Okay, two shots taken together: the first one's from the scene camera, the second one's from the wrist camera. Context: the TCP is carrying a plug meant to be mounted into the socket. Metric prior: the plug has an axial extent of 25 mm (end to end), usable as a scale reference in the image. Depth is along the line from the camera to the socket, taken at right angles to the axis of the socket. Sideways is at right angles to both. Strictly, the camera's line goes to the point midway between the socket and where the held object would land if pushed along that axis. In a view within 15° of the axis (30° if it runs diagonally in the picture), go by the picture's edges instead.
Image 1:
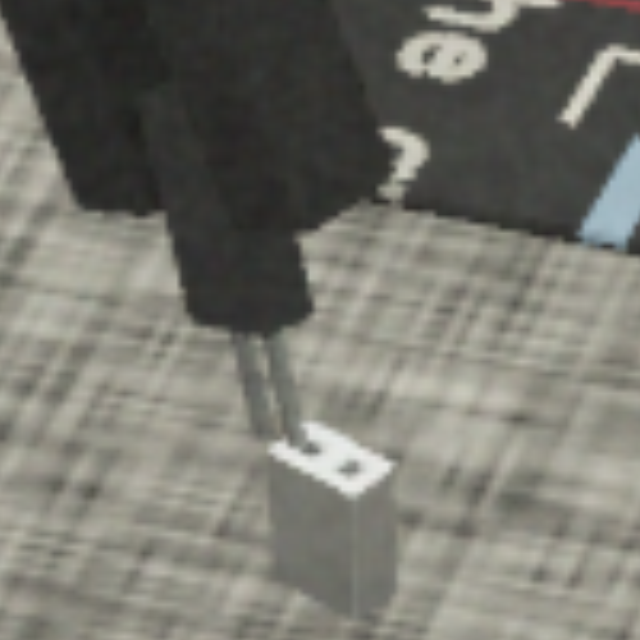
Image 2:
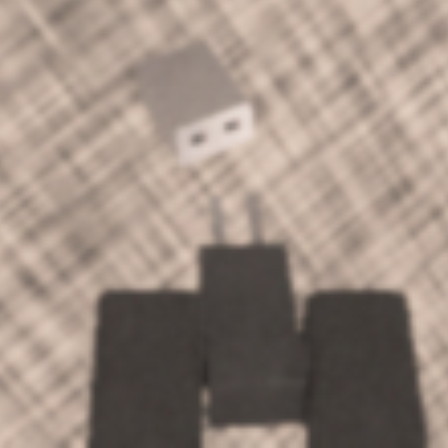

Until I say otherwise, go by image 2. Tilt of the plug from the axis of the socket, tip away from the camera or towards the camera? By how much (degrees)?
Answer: Away, 12°

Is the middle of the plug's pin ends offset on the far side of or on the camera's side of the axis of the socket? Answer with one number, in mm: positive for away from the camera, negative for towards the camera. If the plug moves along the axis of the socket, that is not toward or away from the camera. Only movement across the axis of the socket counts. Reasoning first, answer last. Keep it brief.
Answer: Image 2: tip at [233, 199], socket at [215, 134]
Image 1: tip at [281, 440], socket at [330, 457]
Let g be the gap along the axis, d the offset away from image 2's camera, and s the offset to the right in image 2
s ≈ -1.9 mm
In image 2 it looks 5.7 mm out along the axis: 0.71 g + 0.71 d + 0.01 s = 5.7
In image 1 it looks 1.2 mm out along the axis: 0.79 g - 0.57 d - 0.22 s = 1.2
Solving: g = 4.0 mm, d = 4.1 mm
So: 4.1

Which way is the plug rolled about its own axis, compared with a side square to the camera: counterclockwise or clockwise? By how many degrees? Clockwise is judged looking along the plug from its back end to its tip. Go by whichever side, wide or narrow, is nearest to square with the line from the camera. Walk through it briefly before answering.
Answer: Across its tip, its midline runs from [209, 200] to [257, 198]
Square to the camera, that would run from [210, 202] to [257, 195]
So it's rolled about 7° clockwise
So: Clockwise, 7°

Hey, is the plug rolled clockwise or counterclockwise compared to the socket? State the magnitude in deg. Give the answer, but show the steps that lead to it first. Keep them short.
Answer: Across its tip, its midline runs from [209, 200] to [257, 198]
Matched to the socket, that would run from [209, 202] to [257, 195]
So it's rolled about 7° clockwise
So: Clockwise, 7°

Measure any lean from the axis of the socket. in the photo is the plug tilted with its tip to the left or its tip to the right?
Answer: right

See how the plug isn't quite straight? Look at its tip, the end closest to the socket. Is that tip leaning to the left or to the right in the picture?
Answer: Right
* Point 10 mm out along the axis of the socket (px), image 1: [327, 337]
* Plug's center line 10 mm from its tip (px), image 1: [248, 300]
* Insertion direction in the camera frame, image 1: [0.03, 0.84, 0.54]
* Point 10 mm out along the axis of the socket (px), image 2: [260, 202]
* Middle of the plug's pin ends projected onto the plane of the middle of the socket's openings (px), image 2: [216, 172]
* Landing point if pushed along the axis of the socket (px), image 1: [283, 487]

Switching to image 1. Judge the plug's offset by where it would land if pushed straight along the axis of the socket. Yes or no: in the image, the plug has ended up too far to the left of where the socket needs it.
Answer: Yes
